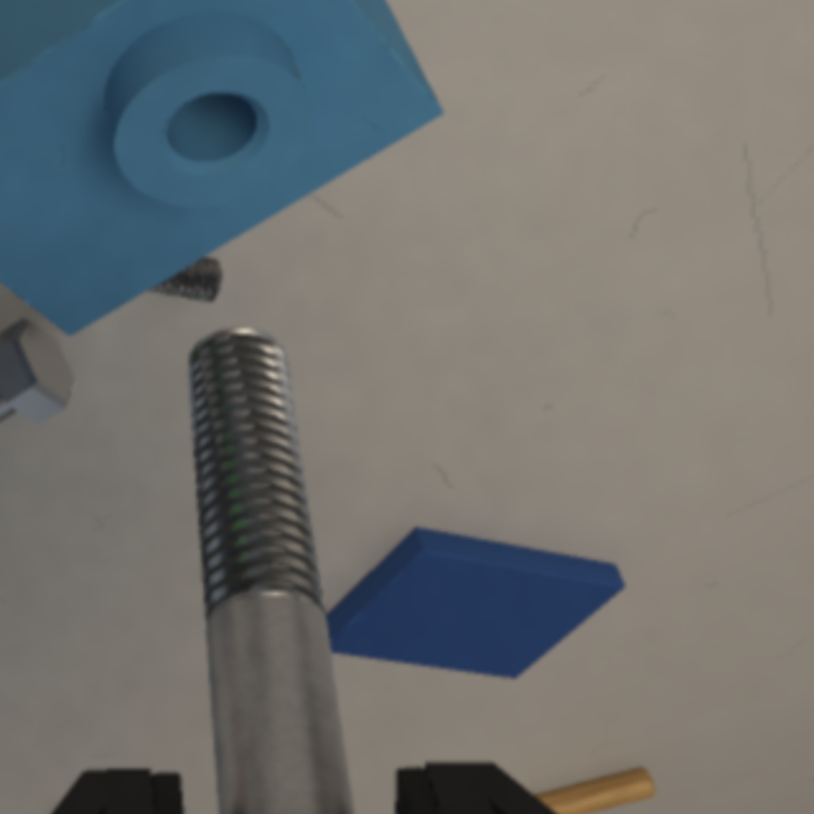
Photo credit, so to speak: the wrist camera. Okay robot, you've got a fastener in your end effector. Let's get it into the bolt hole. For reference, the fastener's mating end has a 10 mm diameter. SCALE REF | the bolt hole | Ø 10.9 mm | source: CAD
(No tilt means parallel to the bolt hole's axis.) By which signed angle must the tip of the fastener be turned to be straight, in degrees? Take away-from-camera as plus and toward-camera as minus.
-7°

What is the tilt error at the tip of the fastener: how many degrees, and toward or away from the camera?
7° away from the camera
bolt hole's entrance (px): (214, 134)

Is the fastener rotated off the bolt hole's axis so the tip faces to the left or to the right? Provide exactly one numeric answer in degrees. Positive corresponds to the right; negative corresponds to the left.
7
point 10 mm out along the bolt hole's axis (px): (232, 193)

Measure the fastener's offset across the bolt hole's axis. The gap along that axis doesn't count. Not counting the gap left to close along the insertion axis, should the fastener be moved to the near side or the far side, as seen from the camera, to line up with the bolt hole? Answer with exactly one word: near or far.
far

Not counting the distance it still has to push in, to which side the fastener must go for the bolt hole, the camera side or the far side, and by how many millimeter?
To the far side, 2.6 mm.
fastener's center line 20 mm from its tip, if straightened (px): (287, 541)
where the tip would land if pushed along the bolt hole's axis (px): (172, 129)
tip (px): (236, 360)
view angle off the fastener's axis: 46 deg
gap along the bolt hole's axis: 34.3 mm

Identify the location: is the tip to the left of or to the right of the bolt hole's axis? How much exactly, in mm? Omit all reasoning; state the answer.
left, 4.5 mm

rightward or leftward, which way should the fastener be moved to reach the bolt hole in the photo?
rightward
